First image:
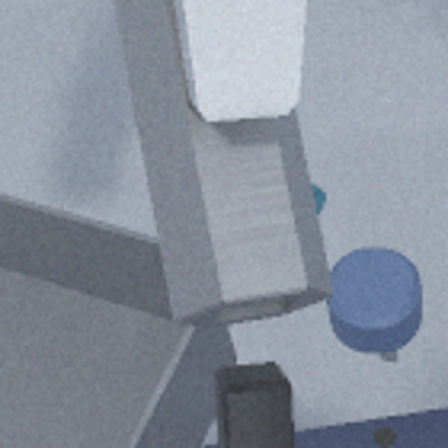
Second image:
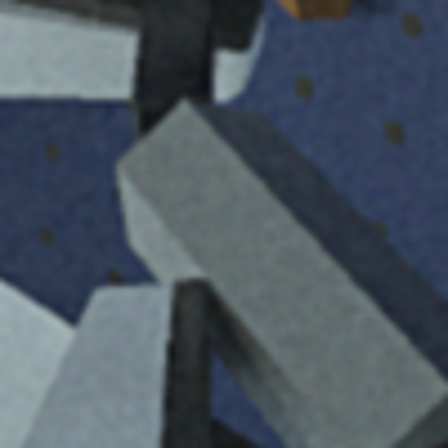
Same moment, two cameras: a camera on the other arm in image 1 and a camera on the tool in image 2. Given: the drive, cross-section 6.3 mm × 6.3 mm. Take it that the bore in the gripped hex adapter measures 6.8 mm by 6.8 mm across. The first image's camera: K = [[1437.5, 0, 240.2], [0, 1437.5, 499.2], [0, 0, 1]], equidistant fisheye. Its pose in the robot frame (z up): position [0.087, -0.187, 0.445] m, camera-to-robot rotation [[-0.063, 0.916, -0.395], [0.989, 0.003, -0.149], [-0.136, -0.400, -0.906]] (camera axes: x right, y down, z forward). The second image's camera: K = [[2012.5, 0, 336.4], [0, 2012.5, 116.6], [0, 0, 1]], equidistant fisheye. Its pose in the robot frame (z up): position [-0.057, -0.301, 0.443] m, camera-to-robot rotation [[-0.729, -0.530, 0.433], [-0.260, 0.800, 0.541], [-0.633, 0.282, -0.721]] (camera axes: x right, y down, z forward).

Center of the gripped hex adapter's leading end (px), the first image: [255, 310]
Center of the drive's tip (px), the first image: [251, 372]
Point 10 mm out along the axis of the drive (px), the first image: [245, 266]
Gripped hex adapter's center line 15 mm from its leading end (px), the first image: [224, 154]
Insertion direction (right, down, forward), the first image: [0.06, 0.91, 0.41]
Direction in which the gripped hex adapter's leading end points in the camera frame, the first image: [0.19, 0.98, -0.02]
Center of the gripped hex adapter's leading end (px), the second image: [195, 177]
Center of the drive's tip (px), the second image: [170, 131]
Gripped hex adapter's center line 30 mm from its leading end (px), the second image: [366, 372]
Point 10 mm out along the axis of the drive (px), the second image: [163, 203]
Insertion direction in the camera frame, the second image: [-0.02, -0.56, 0.83]
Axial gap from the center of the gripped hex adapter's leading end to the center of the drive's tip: 5.2 mm
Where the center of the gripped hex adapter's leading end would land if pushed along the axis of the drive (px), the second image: [197, 140]
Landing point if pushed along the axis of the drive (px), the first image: [258, 364]
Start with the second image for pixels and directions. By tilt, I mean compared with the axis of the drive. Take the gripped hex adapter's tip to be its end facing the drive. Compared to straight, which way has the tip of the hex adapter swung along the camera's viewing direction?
Away from the camera
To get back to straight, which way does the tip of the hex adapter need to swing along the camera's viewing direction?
Toward the camera
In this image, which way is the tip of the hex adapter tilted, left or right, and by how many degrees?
Left, 25 degrees
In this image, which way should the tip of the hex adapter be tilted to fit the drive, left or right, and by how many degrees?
Right, 25 degrees
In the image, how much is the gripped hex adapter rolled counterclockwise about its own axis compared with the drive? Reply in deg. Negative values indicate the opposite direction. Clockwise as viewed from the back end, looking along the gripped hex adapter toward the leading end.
+2
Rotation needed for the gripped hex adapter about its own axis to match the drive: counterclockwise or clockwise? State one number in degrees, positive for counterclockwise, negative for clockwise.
-2
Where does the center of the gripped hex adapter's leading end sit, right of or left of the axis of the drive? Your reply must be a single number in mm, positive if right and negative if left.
+2.3
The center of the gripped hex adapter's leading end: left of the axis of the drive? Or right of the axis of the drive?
Right
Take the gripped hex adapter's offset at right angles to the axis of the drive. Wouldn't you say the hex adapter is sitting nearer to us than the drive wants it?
No
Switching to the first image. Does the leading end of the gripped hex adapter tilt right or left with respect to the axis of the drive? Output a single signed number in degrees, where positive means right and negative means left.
+8
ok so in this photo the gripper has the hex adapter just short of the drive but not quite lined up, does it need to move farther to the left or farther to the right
farther to the left
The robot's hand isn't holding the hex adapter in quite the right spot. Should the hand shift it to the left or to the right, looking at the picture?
It should shift it to the left.
